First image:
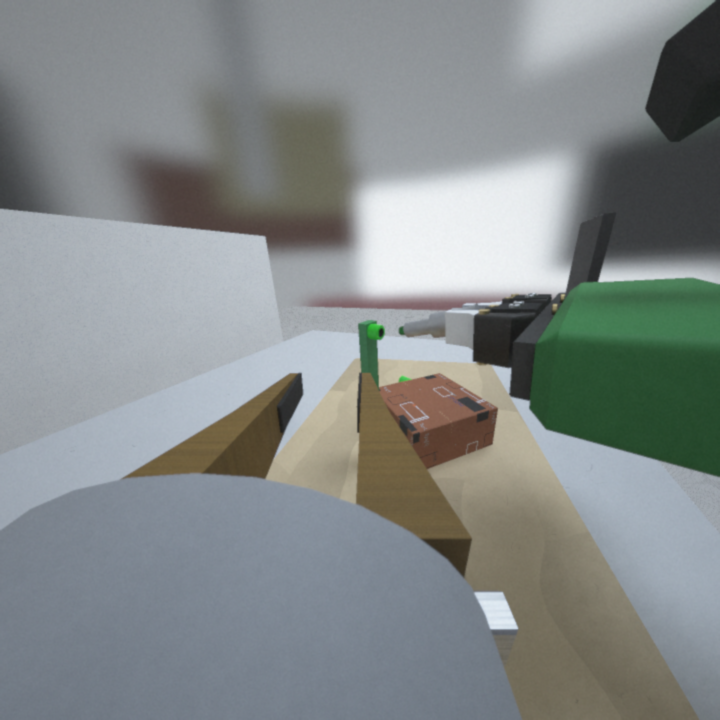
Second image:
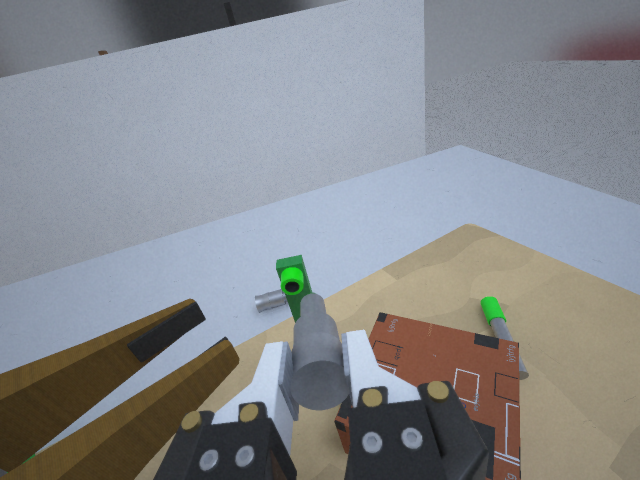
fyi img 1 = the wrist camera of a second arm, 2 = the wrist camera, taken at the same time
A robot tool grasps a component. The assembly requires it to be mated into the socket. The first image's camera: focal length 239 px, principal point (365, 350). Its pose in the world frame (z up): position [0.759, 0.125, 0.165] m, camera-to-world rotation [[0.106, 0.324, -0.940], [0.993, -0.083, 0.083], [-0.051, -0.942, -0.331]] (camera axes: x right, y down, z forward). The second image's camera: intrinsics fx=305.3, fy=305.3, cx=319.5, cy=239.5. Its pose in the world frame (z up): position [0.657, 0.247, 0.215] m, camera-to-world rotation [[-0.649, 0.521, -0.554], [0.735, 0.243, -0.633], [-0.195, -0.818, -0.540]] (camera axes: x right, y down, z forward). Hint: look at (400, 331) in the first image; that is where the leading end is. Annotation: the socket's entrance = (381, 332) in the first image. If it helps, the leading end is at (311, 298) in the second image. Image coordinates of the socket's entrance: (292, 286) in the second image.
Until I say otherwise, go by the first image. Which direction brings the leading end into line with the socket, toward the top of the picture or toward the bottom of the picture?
Down
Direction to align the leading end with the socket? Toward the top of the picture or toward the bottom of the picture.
Down
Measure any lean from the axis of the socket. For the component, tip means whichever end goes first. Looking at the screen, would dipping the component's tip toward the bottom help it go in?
No
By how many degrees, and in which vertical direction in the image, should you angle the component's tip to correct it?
15° up
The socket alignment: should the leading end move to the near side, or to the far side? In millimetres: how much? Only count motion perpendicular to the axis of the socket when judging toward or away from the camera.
8.6 mm to the near side
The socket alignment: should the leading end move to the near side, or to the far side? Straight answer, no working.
Near side
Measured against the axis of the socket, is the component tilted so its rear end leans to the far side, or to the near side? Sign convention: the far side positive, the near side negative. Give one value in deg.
-2
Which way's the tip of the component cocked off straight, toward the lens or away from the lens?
Away
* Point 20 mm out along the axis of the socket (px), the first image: (406, 336)
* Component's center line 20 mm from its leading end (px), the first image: (426, 326)
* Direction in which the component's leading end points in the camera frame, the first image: [-0.78, 0.09, 0.62]
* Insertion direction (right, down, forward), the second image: [-0.08, -0.54, 0.84]
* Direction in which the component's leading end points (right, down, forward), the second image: [-0.08, -0.30, 0.95]
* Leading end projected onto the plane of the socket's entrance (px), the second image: (310, 282)
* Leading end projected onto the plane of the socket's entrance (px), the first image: (388, 329)
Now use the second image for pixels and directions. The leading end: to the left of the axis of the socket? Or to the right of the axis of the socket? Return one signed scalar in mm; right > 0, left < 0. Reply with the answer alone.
8.9
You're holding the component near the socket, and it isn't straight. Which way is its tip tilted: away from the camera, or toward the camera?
away
